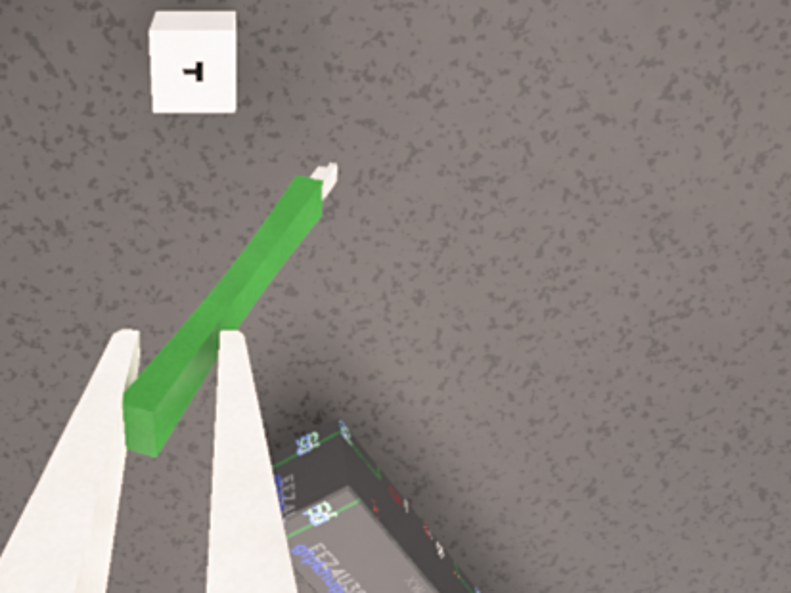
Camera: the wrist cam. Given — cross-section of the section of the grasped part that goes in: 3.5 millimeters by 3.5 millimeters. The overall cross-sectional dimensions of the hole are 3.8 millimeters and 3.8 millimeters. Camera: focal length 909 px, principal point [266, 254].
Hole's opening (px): [193, 72]
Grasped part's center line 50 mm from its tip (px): [220, 315]
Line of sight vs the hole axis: 17 deg
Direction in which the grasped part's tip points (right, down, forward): [0.35, -0.48, 0.80]
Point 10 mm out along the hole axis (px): [190, 89]
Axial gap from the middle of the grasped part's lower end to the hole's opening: 1.9 mm
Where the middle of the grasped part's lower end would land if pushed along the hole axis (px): [326, 166]
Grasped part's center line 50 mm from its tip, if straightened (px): [357, 314]
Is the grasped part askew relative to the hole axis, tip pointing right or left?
Right
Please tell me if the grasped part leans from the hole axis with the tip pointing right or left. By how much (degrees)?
Right, 22 deg
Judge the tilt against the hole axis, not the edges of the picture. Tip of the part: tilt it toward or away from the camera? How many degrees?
Away, 2°
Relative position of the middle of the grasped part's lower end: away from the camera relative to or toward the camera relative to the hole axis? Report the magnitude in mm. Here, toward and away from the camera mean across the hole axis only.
Away, 19.3 mm
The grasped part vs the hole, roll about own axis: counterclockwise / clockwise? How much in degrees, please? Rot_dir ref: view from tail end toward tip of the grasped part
0 deg
